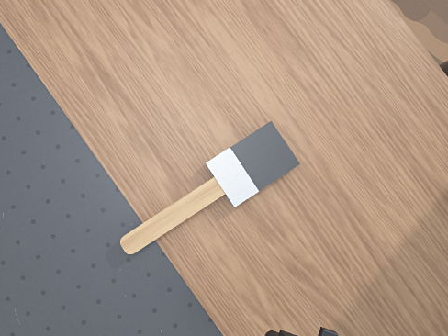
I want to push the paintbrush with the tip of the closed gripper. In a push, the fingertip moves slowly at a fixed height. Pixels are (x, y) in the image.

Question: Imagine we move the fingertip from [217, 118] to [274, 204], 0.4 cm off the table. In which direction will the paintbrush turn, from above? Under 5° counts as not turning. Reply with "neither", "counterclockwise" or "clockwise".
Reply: clockwise
